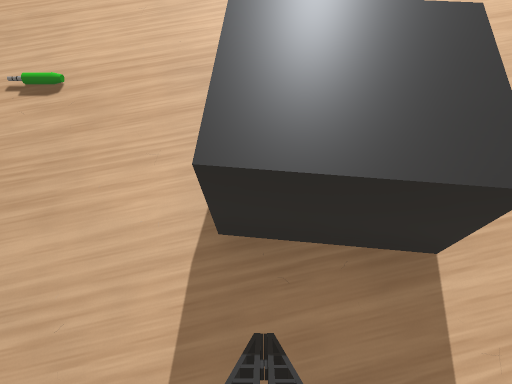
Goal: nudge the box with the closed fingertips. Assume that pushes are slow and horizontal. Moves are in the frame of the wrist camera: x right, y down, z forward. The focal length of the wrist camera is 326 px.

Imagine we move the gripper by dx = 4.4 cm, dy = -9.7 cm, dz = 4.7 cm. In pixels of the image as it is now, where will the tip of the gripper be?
[332, 148]

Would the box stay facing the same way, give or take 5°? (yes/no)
yes

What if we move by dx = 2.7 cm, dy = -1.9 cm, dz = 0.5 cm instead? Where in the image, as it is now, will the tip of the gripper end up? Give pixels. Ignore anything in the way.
[319, 295]

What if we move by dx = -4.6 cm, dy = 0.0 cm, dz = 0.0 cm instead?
[167, 338]

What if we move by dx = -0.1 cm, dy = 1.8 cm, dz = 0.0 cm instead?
[262, 376]

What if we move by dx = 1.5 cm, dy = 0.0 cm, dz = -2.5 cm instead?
[301, 366]

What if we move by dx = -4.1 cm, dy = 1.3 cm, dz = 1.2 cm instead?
[183, 352]
